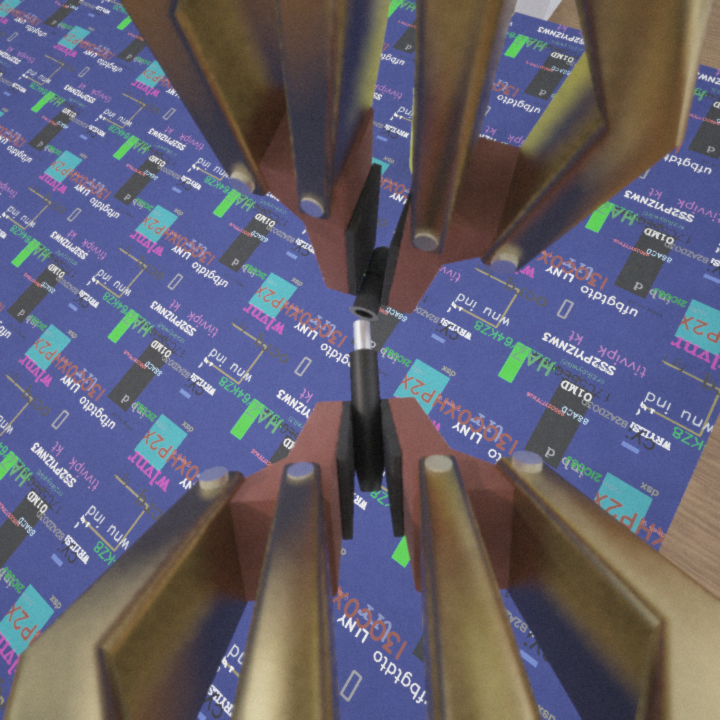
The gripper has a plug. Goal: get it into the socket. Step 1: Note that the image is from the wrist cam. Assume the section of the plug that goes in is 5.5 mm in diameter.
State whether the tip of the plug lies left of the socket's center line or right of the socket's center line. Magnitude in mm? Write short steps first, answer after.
Tip at (361,321), socket at (363,314)
Gap along the axis ≈ 2.7 mm
Pushed straight in, it lands at (364,313)
Its miss has a component of 0.1 px right
Scale that way ≈ 3.05 px/mm
Offset = 0.1 / 3.05 = 0.0 mm
=> 0.0 mm
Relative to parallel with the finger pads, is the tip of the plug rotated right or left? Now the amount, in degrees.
0°
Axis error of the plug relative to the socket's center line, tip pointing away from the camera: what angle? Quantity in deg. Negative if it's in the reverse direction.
7
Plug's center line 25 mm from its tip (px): (365,397)
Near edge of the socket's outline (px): (364,311)
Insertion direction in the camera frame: [0.33, -0.93, 0.19]
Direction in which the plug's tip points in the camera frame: [-0.05, -0.96, 0.27]
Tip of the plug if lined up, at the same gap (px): (361,321)
